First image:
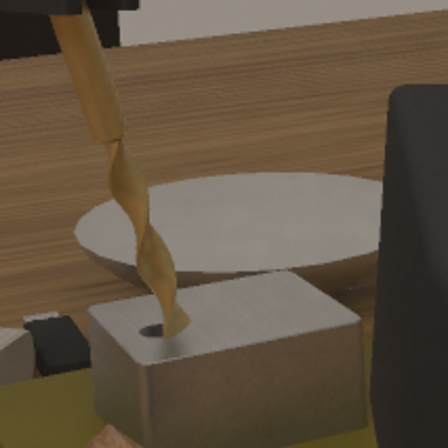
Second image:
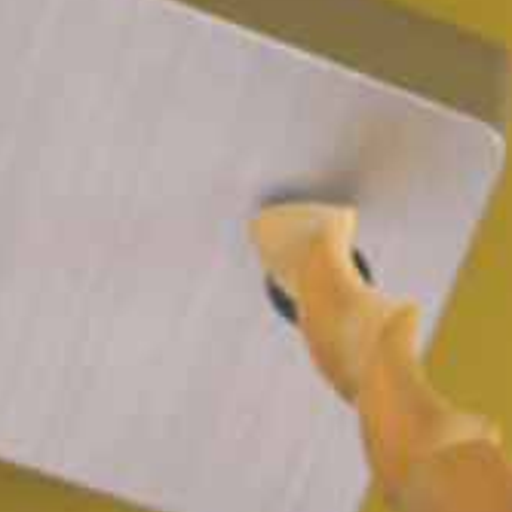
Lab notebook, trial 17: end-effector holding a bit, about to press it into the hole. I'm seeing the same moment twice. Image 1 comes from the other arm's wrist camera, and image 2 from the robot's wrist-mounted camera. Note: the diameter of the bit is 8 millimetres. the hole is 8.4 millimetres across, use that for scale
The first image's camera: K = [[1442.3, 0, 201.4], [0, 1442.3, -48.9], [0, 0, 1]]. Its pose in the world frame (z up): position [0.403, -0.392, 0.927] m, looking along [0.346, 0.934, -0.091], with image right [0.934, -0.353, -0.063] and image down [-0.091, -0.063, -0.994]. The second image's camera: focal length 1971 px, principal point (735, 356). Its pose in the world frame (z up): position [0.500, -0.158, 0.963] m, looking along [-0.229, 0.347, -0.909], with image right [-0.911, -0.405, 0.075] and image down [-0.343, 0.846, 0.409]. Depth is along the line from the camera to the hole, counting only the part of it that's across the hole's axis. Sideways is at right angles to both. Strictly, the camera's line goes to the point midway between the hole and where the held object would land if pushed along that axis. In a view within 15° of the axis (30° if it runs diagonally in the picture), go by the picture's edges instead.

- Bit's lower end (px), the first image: (176, 329)
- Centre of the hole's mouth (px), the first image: (157, 330)
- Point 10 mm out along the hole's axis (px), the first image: (154, 286)
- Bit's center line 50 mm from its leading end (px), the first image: (108, 128)
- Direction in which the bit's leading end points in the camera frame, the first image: [0.28, 0.91, 0.30]
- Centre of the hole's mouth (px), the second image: (318, 282)
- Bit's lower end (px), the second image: (301, 224)
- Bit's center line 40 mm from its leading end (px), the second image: (427, 438)
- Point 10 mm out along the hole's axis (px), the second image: (302, 332)
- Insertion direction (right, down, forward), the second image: [-0.07, -0.41, 0.91]
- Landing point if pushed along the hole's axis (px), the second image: (303, 218)
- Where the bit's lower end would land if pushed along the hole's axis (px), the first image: (177, 335)
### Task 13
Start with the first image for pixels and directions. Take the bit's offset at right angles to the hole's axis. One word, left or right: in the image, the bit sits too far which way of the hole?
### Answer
right
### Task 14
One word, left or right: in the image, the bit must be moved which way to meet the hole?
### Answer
left
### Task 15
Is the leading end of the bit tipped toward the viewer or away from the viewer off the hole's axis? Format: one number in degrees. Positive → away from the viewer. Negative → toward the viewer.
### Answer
12
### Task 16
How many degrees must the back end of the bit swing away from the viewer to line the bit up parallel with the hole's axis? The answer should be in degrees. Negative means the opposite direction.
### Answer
12
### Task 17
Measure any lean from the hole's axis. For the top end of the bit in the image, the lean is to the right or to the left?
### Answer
left
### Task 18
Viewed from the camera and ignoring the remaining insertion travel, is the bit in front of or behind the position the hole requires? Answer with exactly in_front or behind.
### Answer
in_front
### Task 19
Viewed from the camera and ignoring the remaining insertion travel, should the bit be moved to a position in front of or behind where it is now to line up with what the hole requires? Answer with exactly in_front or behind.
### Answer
behind
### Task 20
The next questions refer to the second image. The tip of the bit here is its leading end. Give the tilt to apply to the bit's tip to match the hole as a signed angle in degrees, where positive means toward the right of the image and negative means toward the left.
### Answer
+17°
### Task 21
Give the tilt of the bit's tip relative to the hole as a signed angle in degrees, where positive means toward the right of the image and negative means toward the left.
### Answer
-17°
